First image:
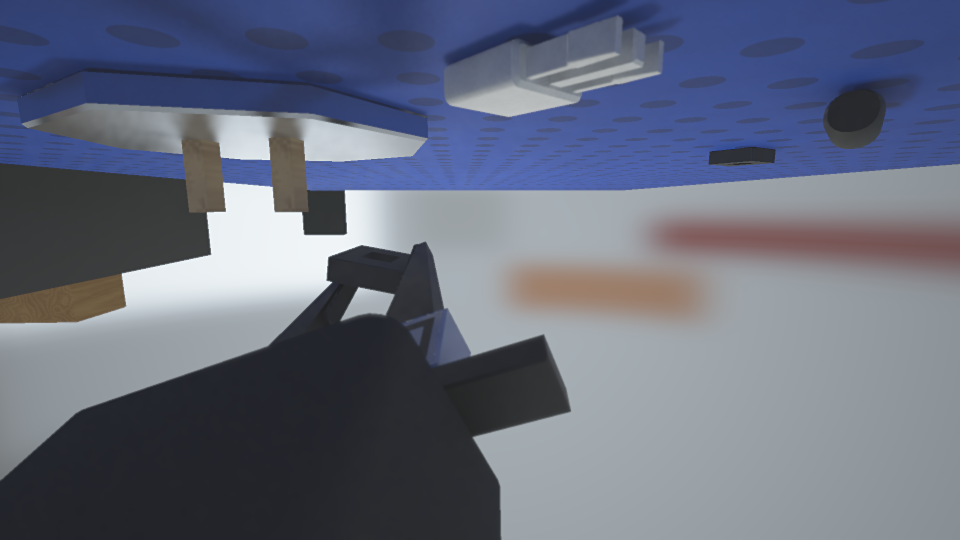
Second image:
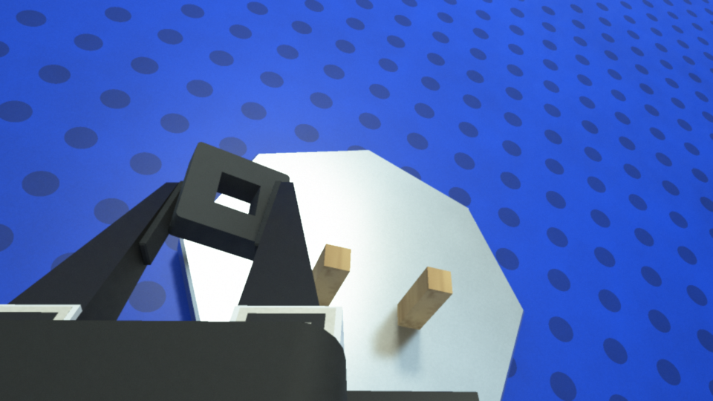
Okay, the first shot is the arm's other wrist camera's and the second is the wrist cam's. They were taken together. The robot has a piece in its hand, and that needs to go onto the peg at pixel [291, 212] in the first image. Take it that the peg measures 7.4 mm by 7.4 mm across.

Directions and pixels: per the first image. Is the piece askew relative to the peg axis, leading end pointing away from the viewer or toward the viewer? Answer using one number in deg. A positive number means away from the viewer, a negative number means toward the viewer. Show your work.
Leading end at [381, 256]
10 mm back along its center line: [377, 287]
If it were straight, that would be at [382, 288]
The difference has a component of 0.8 px away from the viewer
At about 0.68 px/mm, that's 0.8 / 0.68 = 1.2 mm
Its tail end leans asin(1.2 / 10) = 7° that way, so its leading end points toward the viewer
Final answer: -7

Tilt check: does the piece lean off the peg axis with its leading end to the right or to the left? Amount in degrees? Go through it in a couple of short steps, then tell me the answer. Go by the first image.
Leading end at [381, 256]
10 mm back along its center line: [377, 287]
If it were straight, that would be at [382, 288]
The difference has a component of 4.0 px to the left
At about 3.22 px/mm, that's 4.0 / 3.22 = 1.2 mm
Its tail end leans asin(1.2 / 10) = 7° that way, so its leading end points to the right
Final answer: Right, 7°

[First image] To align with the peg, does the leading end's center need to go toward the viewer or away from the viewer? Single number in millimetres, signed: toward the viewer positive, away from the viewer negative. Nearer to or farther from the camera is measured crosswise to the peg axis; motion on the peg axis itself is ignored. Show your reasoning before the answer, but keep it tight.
The first image: leading end at [381, 256], peg at [291, 212]
The second image: leading end at [227, 212], peg at [337, 257]
Let g be the gap along the axis, d the offset away from the first image's camera, and s the offset to the right in the first image
s ≈ 26.3 mm
In the first image it looks 14.1 mm out along the axis: 1.0 g - 0.02 d = 14.1
In the second image it looks -3.4 mm out along the axis: 0.61 g + 0.79 d + 0.09 s = -3.4
Solving: g = 13.7 mm, d = -17.9 mm
Final answer: -17.9

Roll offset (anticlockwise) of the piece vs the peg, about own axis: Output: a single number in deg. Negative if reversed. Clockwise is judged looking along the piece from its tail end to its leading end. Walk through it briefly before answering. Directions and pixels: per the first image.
Across its leading end, its midline runs from [345, 250] to [417, 263]
Matched to the peg, that would run from [345, 250] to [417, 263]
So it's rolled about 0°
Final answer: 0

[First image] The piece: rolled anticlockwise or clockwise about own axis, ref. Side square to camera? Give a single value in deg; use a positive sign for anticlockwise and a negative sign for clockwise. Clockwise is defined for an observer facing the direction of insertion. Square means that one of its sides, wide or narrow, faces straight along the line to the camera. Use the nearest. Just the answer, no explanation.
20

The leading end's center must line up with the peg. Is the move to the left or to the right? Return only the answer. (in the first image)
Left

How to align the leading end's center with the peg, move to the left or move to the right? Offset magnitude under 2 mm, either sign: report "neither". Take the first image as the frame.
Left

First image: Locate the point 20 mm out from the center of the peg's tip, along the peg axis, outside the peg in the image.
[296, 272]

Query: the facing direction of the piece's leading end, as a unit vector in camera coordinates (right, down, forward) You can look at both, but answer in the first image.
[0.16, -0.96, -0.23]

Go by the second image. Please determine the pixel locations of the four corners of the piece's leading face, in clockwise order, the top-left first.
[189, 160], [279, 193], [268, 267], [166, 234]

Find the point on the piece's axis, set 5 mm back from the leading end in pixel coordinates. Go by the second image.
[235, 199]

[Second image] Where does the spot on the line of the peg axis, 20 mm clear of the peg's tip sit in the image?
[362, 213]

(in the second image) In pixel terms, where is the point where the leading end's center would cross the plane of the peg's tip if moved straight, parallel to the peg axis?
[219, 243]

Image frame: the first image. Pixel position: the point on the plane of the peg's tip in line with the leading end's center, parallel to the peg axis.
[379, 212]

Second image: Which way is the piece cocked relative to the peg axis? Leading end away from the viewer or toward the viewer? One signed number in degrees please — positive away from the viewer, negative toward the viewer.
-5
